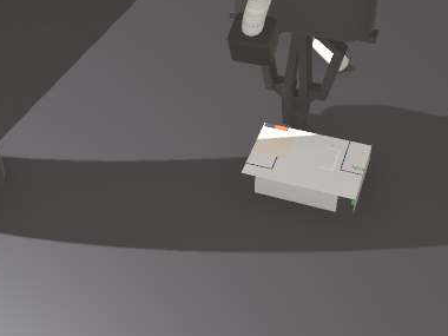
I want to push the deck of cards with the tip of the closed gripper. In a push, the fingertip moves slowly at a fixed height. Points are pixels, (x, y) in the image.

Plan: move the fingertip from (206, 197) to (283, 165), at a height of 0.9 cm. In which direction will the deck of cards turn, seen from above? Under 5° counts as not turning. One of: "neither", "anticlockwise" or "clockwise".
clockwise
